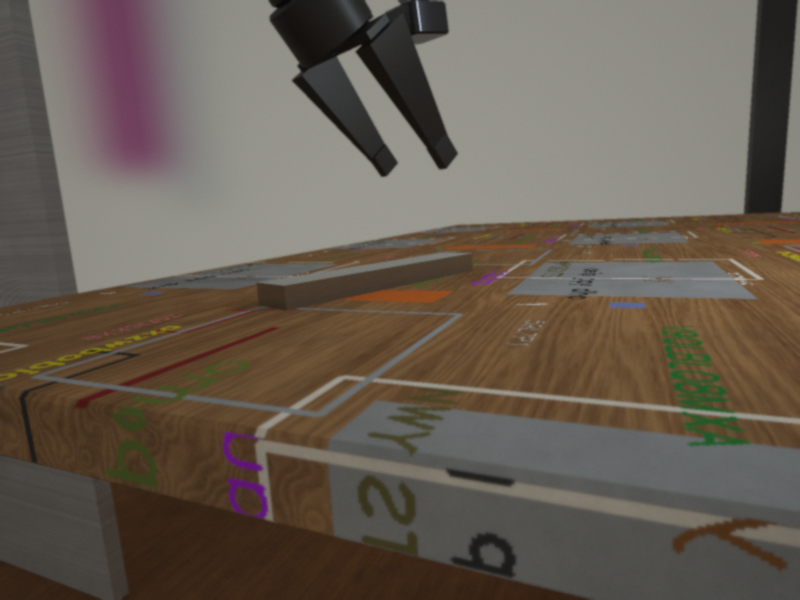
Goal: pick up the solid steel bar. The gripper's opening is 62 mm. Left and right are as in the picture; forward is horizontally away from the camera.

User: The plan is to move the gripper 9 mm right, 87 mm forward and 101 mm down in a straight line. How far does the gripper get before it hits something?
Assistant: About 94 mm
